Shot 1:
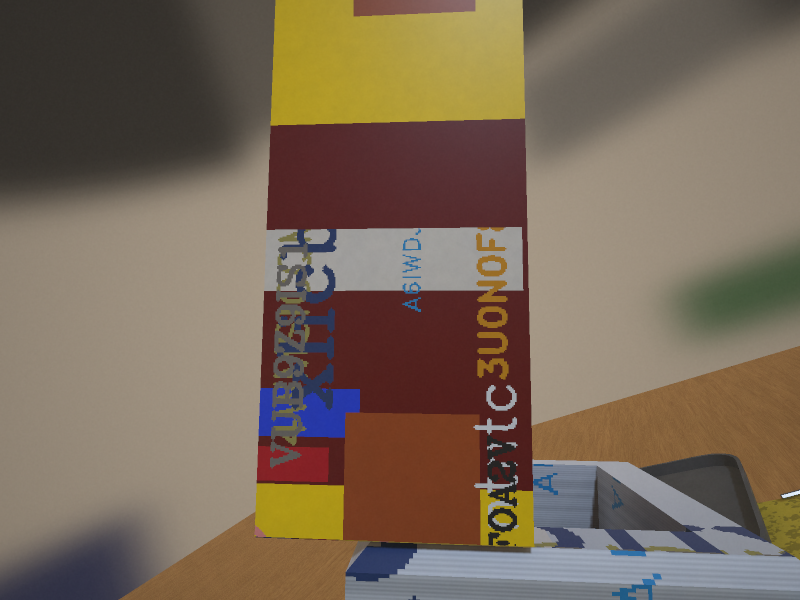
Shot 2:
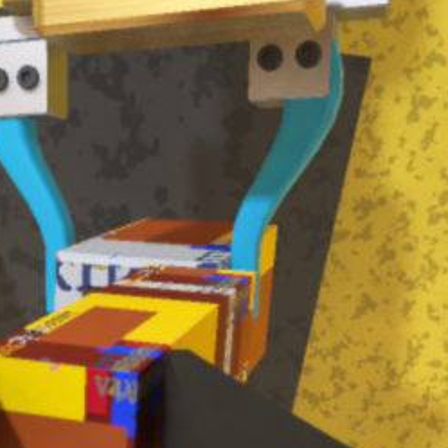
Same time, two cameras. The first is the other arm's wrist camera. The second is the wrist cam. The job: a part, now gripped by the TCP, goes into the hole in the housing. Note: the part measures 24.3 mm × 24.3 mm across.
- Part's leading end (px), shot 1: (401, 500)
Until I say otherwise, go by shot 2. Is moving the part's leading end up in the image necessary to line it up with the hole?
No
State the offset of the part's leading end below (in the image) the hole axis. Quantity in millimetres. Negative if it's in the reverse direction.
-7.4
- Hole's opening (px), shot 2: (134, 346)
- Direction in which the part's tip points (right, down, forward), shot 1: [-0.01, 0.99, -0.11]
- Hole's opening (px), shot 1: (521, 488)
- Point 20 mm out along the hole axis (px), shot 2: (107, 367)
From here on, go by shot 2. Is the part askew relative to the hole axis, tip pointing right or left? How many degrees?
0 deg
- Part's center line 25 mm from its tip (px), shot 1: (402, 278)
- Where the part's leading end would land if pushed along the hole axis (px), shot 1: (401, 503)
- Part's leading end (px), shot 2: (197, 321)
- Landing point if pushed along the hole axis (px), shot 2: (197, 321)
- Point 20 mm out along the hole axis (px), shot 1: (518, 327)
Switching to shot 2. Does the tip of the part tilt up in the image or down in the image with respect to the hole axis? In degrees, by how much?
0 deg
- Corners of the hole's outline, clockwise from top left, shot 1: (416, 461), (596, 465), (692, 532), (406, 522)
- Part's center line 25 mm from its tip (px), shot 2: (168, 346)
